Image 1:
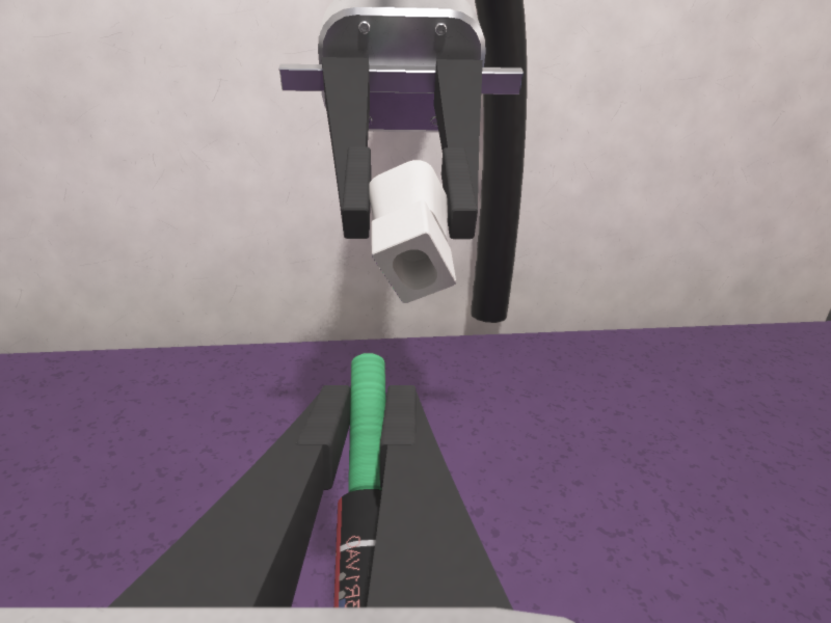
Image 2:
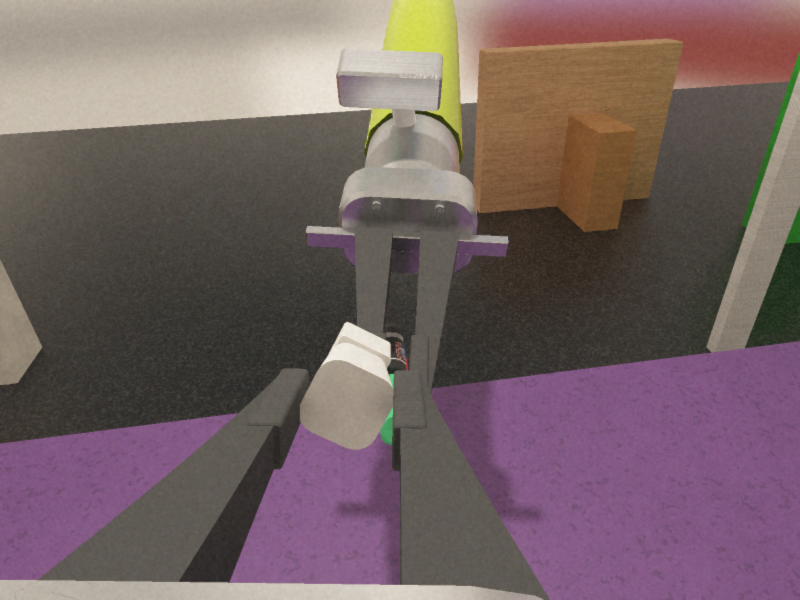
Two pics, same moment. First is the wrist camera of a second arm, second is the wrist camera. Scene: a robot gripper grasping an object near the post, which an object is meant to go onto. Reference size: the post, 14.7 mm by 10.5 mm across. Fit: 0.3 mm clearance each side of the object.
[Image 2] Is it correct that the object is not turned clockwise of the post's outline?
No

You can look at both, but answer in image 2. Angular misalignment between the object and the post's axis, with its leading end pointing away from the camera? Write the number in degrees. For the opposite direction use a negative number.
-2

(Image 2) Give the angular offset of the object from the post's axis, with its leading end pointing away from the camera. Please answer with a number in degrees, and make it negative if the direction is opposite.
-2

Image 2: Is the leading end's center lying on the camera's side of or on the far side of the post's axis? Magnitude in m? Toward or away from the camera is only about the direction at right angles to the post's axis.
0.0308 m to the camera's side

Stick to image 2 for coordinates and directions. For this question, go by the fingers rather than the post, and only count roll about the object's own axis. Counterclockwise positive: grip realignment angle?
+27°
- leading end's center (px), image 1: [415, 270]
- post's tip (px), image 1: [368, 363]
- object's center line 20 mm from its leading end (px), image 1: [411, 230]
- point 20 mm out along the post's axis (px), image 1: [368, 318]
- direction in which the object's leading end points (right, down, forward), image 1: [0.06, 0.69, -0.72]
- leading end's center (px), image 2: [355, 358]
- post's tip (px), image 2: [394, 429]
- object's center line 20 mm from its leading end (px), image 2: [351, 379]
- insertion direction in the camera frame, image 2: [-0.02, -0.19, 0.98]
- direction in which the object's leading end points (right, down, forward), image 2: [-0.02, -0.23, 0.97]
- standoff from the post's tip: 0.0096 m
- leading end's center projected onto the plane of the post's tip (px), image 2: [356, 351]
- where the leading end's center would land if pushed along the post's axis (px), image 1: [417, 293]

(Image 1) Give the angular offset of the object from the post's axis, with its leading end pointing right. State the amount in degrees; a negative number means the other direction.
0
